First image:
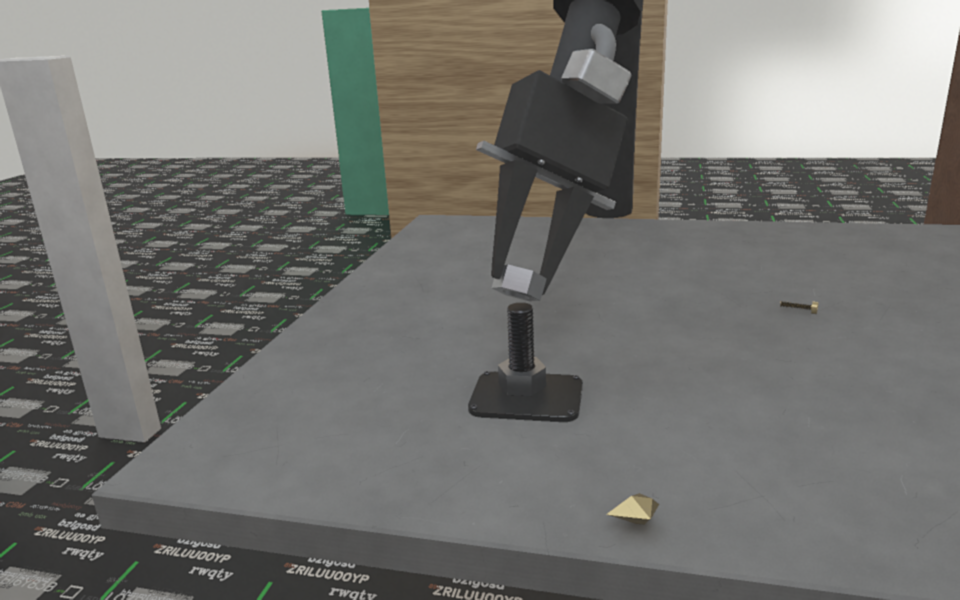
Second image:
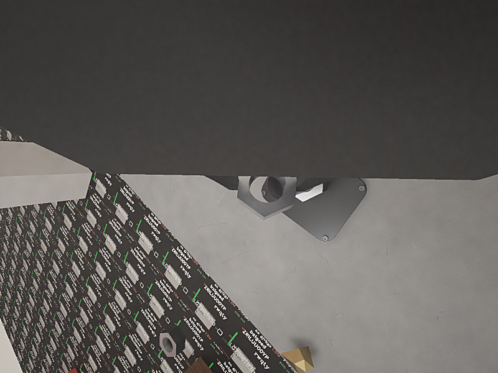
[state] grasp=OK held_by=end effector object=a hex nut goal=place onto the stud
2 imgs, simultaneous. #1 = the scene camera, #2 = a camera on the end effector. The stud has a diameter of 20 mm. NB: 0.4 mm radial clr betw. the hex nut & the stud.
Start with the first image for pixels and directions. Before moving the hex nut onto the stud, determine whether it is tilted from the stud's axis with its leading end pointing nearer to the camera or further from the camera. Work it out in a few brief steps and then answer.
If it were straight, the hex nut would be seen about 68° from end-on
It's seen about 99° from end-on
Its tail end leans 99 - 68 = 31° further from the camera, so its leading end points nearer to the camera
Answer: nearer
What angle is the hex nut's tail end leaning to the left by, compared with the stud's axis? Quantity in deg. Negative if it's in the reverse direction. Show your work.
Leading end at (515, 294)
10 mm back along its center line: (519, 281)
If it were straight, that would be at (515, 281)
The difference has a component of 4.1 px to the right
At about 1.38 px/mm, that's 4.1 / 1.38 = 3.0 mm
Its tail end leans asin(3.0 / 10) = 17° that way, so its leading end points to the left
Answer: -17
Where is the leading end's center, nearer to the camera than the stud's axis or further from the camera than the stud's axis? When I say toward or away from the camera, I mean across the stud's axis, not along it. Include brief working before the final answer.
The first image: leading end at (515, 294), stud at (520, 306)
The second image: leading end at (266, 191), stud at (279, 184)
Let g be the gap along the axis, d the offset away from the first image's camera, and s the offset to the right in the first image
s ≈ -2.9 mm
In the first image it looks 9.1 mm out along the axis: 0.92 g + 0.38 d = 9.1
In the second image it looks 2.0 mm across the axis (down is positive): -0.81 d + 0.58 s = 2.0
Solving: g = 11.8 mm, d = -4.5 mm
Answer: nearer
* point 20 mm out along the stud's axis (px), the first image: (519, 281)
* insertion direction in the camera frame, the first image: [0.05, 0.93, 0.37]
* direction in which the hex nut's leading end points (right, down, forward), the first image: [-0.27, 0.95, -0.13]
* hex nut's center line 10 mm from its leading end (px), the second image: (266, 187)
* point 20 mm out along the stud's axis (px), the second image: (266, 187)
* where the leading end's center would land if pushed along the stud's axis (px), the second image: (273, 189)
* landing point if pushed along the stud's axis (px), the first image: (516, 309)
